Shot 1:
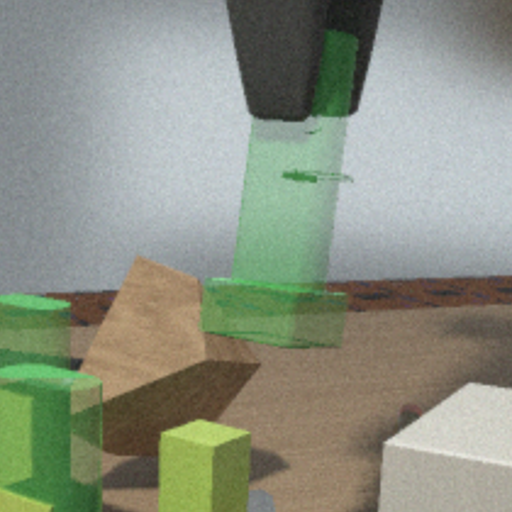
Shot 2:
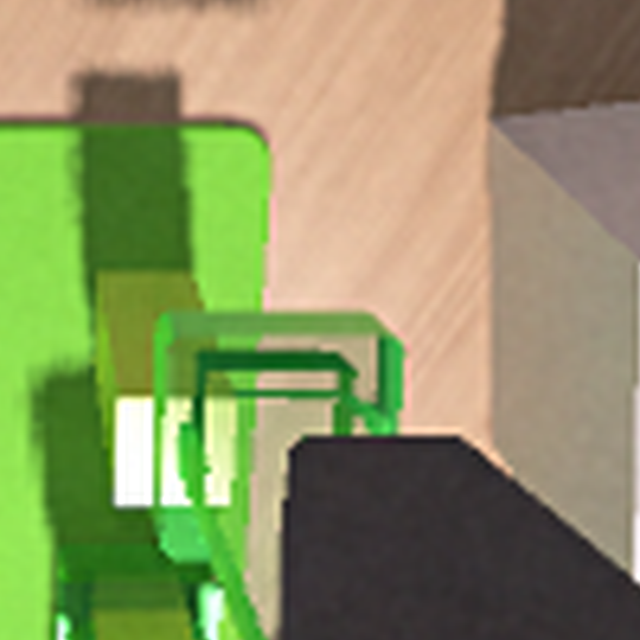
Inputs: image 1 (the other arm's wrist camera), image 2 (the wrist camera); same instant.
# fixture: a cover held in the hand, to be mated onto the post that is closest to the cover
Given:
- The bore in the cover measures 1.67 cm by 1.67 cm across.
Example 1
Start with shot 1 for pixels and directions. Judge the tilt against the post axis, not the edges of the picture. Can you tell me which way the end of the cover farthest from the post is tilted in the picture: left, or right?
Right
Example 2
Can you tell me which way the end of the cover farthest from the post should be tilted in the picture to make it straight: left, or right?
Left
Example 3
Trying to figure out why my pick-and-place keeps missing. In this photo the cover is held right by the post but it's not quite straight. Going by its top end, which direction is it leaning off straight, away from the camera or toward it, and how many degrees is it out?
Away from the camera, 7°
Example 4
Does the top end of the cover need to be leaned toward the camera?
Yes
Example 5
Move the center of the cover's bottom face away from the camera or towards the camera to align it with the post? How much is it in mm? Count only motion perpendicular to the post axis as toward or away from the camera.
Towards, 8 mm
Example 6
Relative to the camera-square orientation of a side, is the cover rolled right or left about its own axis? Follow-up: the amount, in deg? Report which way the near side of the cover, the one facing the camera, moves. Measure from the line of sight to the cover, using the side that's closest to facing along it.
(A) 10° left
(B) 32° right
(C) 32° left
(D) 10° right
C
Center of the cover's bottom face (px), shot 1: (270, 339)
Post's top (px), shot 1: (206, 432)
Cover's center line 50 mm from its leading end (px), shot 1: (298, 133)
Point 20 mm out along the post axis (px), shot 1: (208, 351)
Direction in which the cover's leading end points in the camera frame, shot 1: [-0.13, 0.99, 0.09]
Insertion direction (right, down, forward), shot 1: [-0.04, 0.98, 0.22]
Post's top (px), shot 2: (175, 453)
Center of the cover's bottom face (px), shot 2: (263, 419)
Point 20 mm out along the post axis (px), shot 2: (192, 522)
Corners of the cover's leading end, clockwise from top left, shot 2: (155, 310), (380, 310), (367, 524), (149, 524)
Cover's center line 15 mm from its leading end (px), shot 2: (284, 455)
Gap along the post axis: 22 mm
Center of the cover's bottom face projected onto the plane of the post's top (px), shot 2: (238, 350)
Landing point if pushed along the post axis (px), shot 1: (266, 425)
